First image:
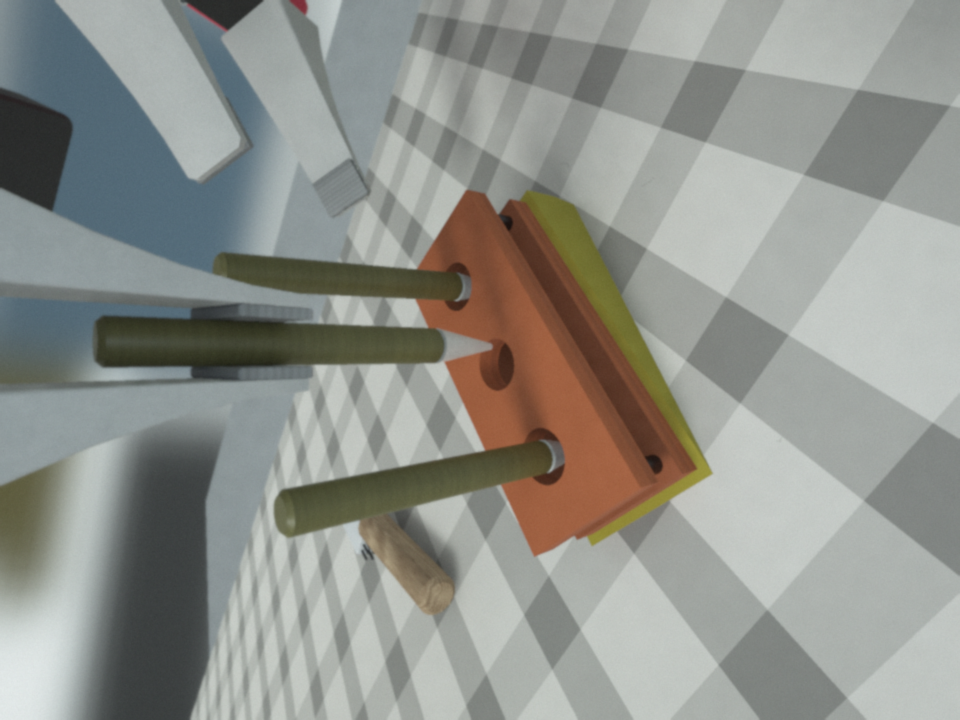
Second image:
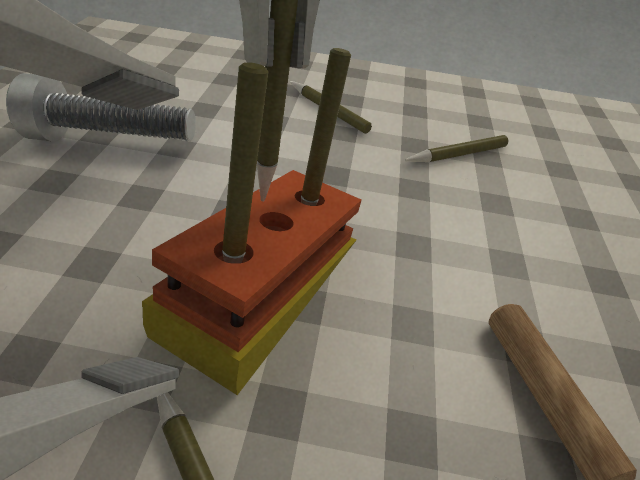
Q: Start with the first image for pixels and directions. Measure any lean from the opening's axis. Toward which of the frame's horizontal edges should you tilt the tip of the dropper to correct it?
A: Toward the top edge
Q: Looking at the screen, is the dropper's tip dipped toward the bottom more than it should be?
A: Yes
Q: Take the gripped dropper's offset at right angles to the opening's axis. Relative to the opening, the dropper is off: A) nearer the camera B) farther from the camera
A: A
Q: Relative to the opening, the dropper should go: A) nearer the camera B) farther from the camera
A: B
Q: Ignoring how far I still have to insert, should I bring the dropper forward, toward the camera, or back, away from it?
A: I should bring it back.
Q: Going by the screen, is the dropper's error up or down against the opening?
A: The error is up on the screen.
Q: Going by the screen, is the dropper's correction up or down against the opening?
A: The correction is down on the screen.
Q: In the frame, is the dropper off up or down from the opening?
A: up
